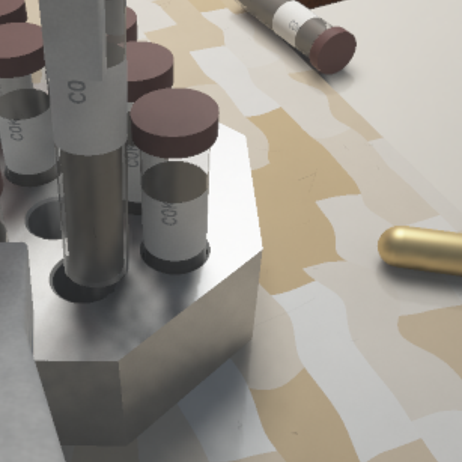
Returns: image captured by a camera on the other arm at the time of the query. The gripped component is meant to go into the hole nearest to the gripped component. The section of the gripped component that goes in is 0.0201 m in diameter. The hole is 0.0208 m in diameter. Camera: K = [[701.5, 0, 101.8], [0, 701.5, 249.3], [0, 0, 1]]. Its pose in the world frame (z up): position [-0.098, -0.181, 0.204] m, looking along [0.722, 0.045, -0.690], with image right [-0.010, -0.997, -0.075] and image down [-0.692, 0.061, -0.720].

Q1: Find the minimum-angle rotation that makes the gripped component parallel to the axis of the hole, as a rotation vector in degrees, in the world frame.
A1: [-3, -6, 0]

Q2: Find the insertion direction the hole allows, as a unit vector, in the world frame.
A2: [0.00, 0.00, -1.00]

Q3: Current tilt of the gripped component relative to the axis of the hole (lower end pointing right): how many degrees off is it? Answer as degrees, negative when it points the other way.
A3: -3

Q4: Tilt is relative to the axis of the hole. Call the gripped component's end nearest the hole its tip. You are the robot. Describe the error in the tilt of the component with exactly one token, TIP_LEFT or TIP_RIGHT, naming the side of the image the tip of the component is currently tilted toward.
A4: TIP_LEFT

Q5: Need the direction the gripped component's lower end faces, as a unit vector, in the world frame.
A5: [-0.11, 0.04, -0.99]

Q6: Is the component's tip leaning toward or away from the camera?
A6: It's leaning toward the camera.

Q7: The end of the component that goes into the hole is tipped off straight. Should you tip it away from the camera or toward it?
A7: away

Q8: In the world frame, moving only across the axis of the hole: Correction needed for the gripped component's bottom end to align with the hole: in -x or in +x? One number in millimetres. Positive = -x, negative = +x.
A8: 1.0

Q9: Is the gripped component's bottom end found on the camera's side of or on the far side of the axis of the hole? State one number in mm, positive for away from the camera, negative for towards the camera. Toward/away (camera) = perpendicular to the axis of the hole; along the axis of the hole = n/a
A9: 0.6

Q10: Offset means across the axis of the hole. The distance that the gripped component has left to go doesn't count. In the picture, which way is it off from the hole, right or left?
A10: right

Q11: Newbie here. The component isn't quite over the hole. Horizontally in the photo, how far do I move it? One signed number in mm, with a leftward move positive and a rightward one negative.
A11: +4.0 mm

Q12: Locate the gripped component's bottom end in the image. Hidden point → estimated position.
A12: (96, 268)

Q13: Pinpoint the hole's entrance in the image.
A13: (84, 276)

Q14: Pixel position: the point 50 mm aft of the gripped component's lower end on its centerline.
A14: (90, 125)

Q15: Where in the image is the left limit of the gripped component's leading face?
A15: (67, 271)

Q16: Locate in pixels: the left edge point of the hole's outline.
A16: (52, 280)

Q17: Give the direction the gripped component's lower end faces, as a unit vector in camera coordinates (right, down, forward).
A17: [0.03, 0.79, 0.61]

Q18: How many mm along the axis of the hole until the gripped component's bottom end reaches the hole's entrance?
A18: 2.1 mm

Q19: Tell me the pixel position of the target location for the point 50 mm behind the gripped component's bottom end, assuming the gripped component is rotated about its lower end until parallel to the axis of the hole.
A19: (81, 136)

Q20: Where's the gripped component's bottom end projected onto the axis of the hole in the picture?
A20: (84, 271)
